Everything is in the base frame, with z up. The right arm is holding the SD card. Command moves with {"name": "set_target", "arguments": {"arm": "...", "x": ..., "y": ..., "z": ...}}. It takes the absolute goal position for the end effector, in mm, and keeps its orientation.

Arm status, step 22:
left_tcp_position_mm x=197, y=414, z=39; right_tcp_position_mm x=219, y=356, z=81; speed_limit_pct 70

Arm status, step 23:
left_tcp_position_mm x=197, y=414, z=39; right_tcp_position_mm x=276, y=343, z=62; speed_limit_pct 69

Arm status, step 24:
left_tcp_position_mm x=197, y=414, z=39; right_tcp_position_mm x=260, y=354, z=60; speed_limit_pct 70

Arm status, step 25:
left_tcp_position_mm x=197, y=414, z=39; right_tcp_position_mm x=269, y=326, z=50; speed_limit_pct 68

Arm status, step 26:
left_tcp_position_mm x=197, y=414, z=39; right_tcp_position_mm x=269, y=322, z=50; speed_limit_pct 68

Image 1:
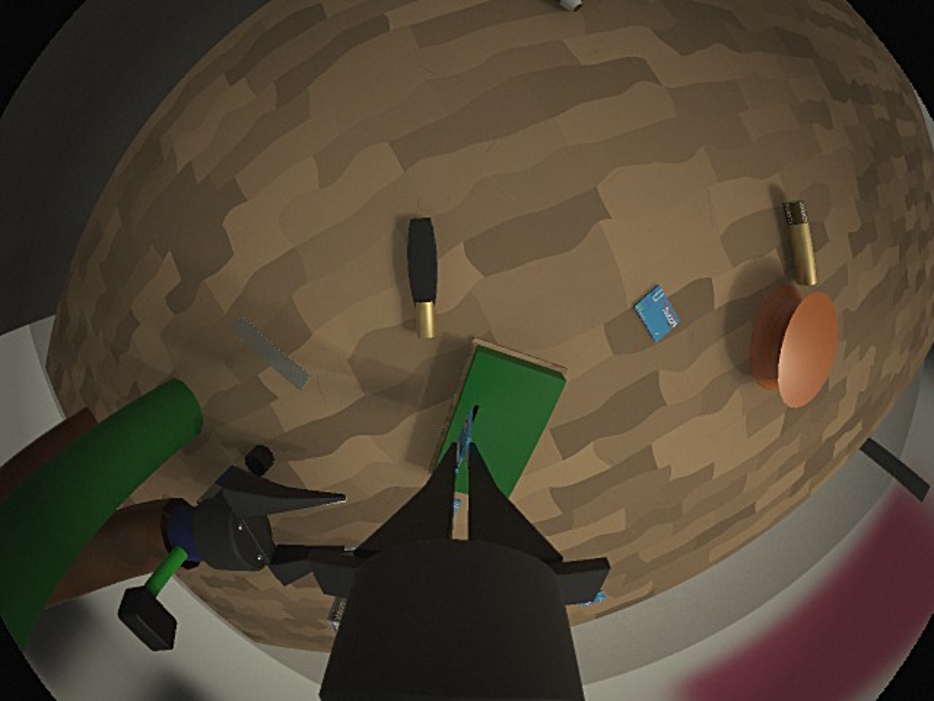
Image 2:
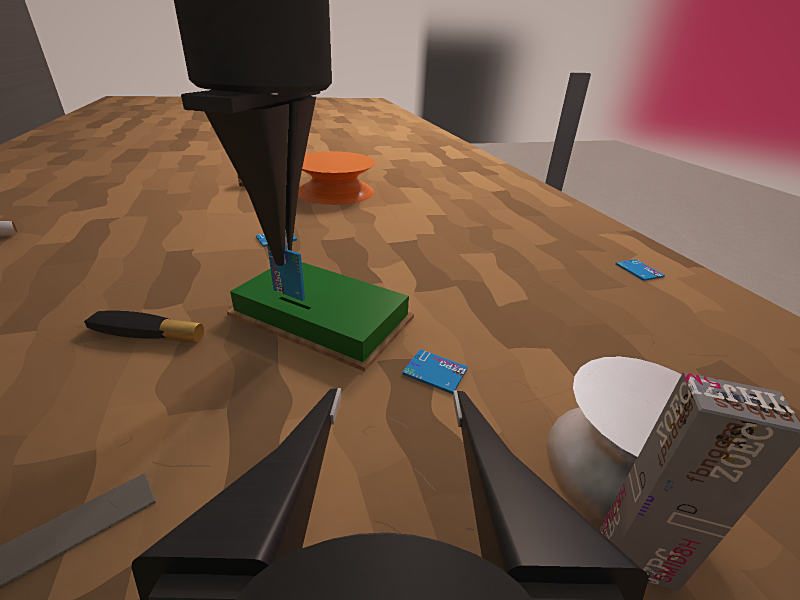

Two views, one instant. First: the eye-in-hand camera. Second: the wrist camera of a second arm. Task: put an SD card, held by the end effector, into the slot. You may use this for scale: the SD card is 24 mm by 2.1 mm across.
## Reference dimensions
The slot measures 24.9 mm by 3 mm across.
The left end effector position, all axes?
x=197, y=414, z=39
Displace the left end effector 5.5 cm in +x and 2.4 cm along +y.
{"name": "set_target", "arguments": {"arm": "left", "x": 252, "y": 438, "z": 39}}
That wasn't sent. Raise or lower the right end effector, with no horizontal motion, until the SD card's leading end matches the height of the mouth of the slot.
{"name": "set_target", "arguments": {"arm": "right", "x": 269, "y": 322, "z": 42}}
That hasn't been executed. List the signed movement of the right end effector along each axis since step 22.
x=50, y=-34, z=-31
